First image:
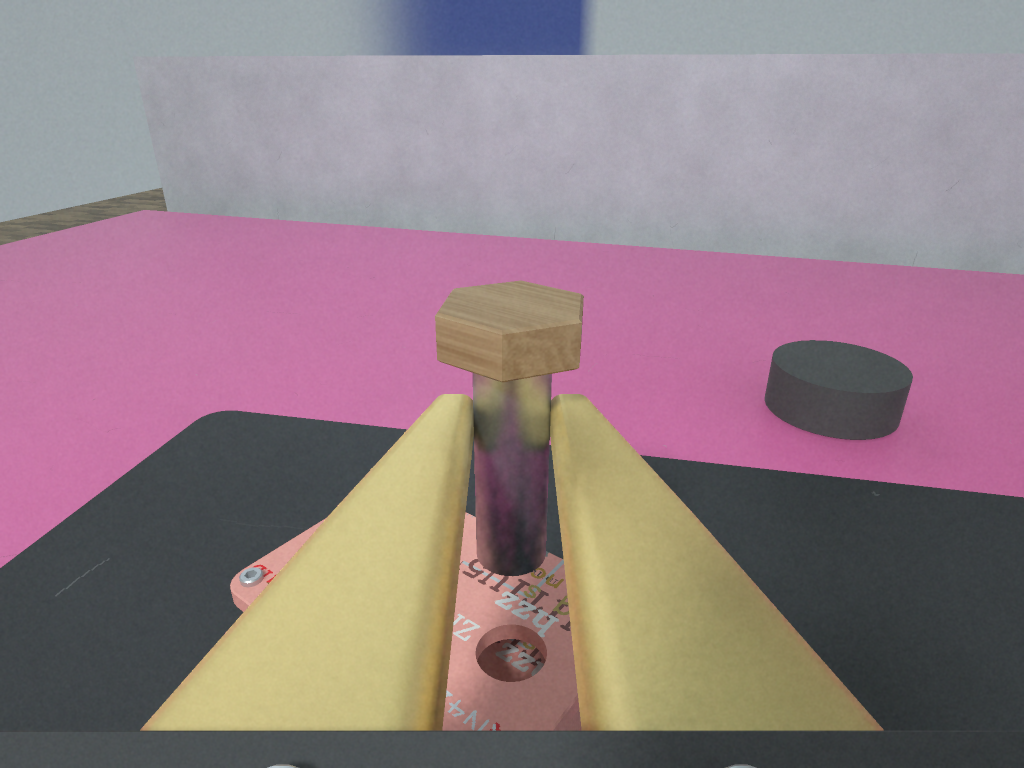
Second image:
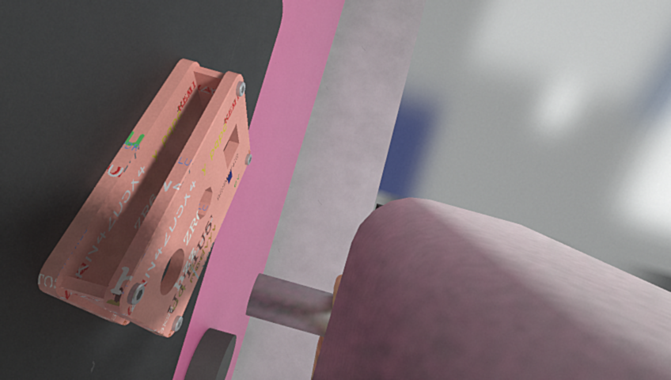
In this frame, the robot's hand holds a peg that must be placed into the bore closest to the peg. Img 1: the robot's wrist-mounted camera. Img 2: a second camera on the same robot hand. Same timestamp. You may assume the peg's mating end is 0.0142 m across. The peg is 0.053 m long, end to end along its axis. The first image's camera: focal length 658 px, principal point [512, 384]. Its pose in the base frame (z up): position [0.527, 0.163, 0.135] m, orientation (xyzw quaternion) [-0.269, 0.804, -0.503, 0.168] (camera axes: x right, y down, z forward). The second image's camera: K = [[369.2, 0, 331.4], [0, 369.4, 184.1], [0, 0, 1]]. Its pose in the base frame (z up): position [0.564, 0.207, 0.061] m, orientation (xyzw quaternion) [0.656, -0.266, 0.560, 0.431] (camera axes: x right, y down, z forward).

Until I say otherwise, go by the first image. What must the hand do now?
It's lined up and straight, so slide it straight in.
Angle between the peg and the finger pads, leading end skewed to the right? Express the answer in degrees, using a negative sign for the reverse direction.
0
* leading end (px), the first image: [511, 552]
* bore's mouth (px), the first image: [511, 651]
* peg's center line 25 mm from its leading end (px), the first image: [511, 447]
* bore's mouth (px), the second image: [172, 271]
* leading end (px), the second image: [253, 293]
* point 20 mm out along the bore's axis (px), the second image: [229, 287]
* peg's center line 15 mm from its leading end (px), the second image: [295, 305]
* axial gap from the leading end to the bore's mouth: 28 mm
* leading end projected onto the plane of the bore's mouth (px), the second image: [173, 271]
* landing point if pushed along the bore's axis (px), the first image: [511, 651]
